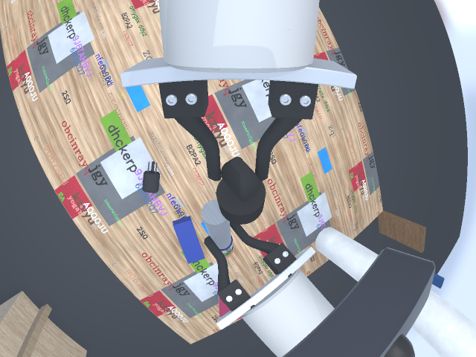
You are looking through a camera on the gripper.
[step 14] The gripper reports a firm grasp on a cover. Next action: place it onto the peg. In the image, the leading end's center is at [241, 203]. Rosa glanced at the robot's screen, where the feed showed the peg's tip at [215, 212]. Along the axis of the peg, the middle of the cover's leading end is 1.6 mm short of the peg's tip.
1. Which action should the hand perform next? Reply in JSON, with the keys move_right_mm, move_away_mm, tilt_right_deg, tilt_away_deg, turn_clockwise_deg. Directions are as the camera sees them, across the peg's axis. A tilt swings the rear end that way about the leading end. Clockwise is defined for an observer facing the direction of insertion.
{"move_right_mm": -17.3, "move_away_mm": -3.7, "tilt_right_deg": 2, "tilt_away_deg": 2, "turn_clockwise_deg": 0}
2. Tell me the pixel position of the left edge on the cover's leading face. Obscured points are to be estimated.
[219, 205]
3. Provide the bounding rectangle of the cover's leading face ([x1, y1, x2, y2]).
[219, 184, 263, 224]
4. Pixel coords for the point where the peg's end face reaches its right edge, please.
[228, 210]
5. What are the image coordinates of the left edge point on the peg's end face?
[201, 213]
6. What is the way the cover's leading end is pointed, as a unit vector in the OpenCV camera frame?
[0.03, 0.51, 0.86]
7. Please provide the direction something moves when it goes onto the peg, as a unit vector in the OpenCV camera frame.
[0.00, 0.54, 0.84]
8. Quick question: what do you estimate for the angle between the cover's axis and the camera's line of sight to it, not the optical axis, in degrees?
24°
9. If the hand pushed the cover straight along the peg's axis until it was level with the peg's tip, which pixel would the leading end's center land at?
[241, 204]
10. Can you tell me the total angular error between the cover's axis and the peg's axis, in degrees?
3°
